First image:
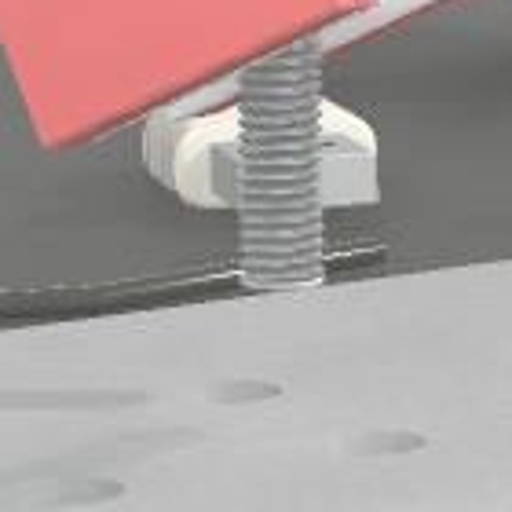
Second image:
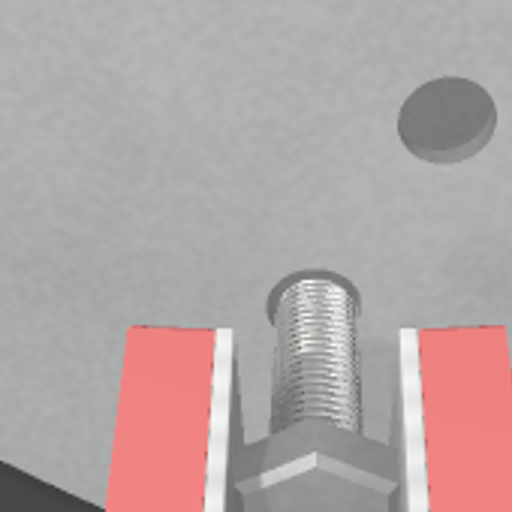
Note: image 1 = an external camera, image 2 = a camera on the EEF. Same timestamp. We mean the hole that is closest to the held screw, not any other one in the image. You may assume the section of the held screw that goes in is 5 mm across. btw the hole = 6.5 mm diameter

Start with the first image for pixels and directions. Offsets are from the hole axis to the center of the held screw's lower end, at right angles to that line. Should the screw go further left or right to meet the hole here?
left
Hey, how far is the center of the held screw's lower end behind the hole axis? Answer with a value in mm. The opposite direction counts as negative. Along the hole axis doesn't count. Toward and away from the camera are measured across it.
-2.1
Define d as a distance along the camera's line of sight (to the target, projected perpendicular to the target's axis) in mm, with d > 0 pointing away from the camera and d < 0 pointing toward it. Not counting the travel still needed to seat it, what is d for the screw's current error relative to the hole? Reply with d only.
-2.1
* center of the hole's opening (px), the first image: (225, 392)
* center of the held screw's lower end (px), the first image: (281, 283)
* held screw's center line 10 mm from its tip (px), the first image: (280, 106)
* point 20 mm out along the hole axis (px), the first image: (210, 42)
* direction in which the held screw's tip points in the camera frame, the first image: [0.01, 1.00, 0.07]
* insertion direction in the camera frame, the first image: [0.04, 1.00, 0.09]
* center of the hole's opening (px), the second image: (314, 307)
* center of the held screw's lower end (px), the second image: (316, 308)
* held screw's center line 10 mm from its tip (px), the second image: (316, 397)
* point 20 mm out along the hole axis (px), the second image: (325, 488)
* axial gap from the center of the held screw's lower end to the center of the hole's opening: 6.5 mm
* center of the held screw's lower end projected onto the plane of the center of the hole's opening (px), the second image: (313, 259)
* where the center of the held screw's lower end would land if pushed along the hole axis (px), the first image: (286, 397)
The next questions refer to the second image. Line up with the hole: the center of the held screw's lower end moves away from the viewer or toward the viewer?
away
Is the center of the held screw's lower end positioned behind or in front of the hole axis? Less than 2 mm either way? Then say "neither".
in front
